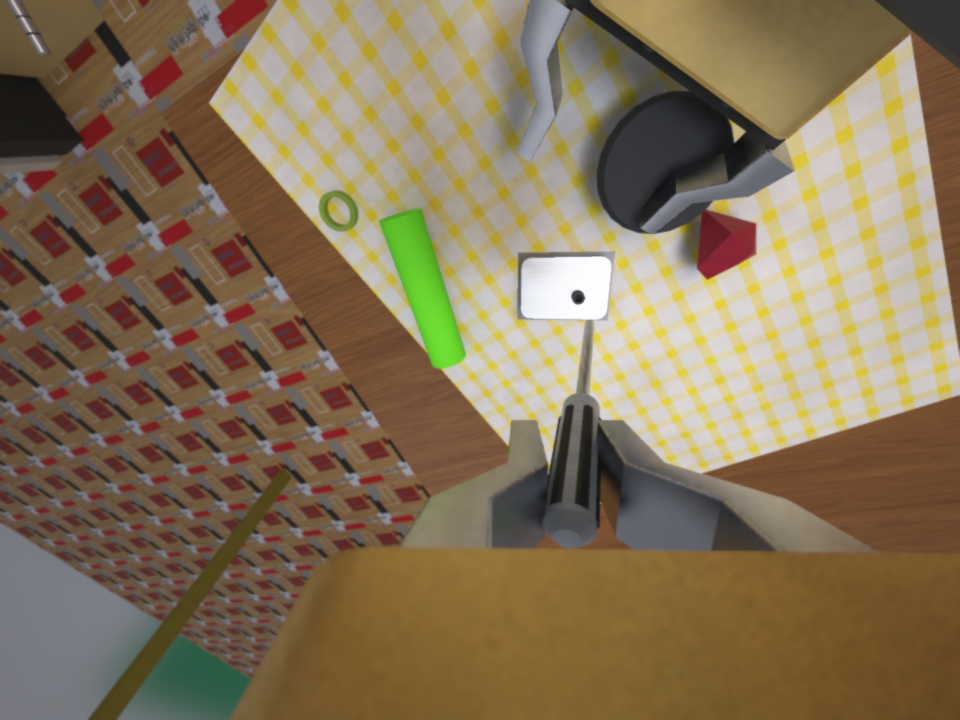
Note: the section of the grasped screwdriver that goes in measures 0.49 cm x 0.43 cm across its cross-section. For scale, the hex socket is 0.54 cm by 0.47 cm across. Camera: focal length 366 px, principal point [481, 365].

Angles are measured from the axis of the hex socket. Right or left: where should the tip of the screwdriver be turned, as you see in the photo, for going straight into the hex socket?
left
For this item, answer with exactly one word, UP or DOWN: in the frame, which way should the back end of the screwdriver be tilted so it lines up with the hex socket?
UP
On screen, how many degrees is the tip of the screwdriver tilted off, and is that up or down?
7°, up
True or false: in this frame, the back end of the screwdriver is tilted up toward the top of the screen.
False
